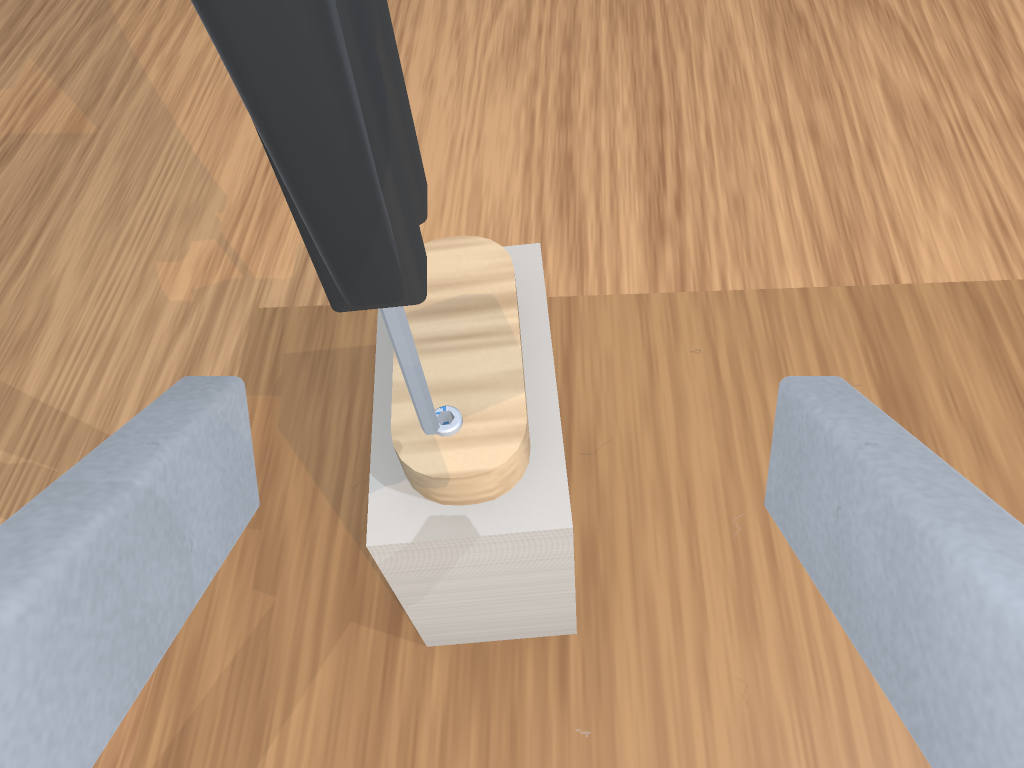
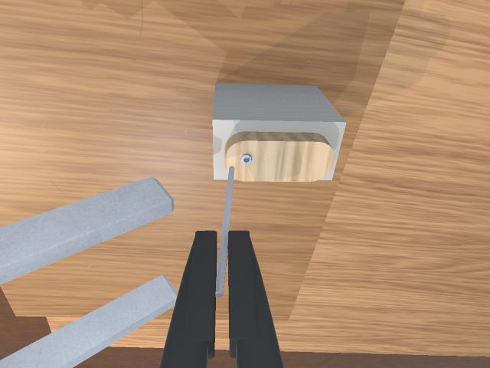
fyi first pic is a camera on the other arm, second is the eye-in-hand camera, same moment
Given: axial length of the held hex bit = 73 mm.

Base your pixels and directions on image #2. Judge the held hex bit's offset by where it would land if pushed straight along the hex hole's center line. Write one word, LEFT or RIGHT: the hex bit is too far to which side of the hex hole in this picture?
LEFT
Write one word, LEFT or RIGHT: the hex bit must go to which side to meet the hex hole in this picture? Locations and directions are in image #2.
RIGHT
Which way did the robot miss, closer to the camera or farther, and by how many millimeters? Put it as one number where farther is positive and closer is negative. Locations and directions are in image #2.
-1.9 mm
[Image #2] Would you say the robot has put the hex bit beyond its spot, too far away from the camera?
No
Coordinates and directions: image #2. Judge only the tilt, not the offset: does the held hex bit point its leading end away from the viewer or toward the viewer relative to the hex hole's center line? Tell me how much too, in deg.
Toward, 1 deg
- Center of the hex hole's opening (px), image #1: [445, 417]
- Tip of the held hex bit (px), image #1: [430, 427]
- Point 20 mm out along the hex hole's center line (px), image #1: [427, 353]
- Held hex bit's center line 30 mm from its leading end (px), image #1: [398, 328]
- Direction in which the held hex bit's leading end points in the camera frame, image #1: [0.06, 0.50, 0.86]
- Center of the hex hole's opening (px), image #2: [246, 160]
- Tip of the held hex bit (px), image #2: [231, 168]
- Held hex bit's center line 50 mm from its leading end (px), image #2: [224, 240]
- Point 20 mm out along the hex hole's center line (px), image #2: [249, 180]
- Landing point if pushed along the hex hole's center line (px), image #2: [231, 158]
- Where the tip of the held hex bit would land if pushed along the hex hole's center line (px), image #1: [440, 456]
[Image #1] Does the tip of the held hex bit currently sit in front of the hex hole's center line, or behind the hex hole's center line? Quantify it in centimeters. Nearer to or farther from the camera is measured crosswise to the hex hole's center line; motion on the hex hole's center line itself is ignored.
In front, 0.77 cm
